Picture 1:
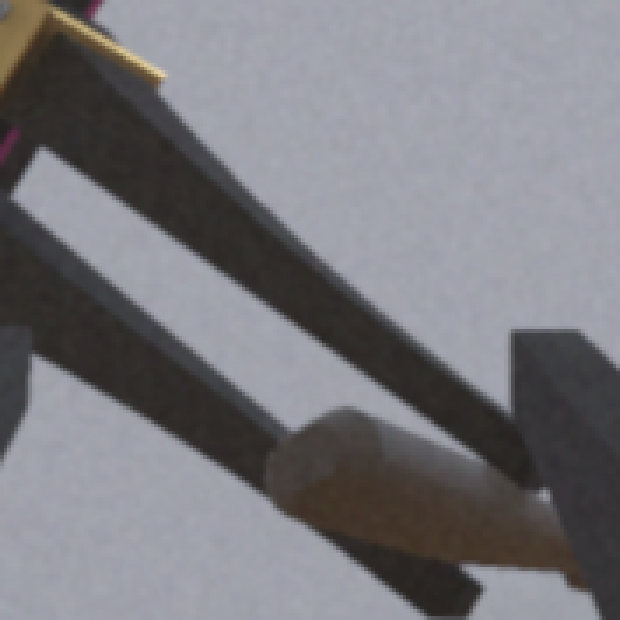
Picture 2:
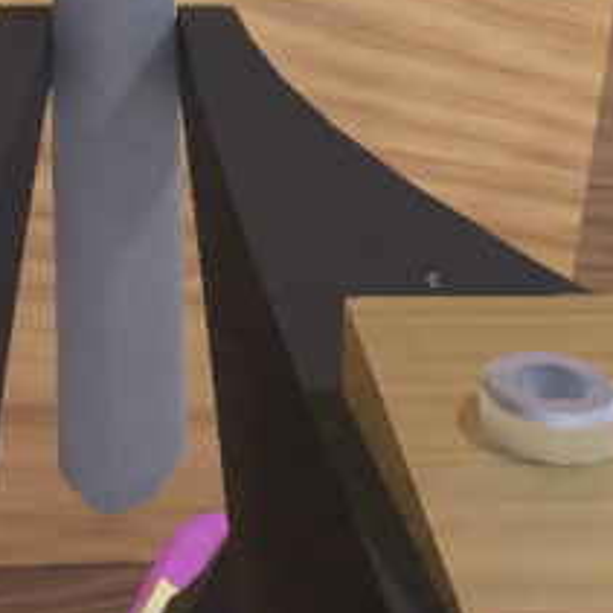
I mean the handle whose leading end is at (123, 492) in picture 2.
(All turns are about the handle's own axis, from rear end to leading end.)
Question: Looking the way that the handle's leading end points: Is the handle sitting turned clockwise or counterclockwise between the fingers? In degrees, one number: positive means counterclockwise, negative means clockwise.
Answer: 30

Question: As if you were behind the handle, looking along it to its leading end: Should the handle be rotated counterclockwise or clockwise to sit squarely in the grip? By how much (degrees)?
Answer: Clockwise, 30 deg

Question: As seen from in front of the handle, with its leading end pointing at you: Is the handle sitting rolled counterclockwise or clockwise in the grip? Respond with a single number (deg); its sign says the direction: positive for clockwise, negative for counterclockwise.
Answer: 30

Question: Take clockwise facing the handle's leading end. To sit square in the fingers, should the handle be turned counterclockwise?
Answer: Yes
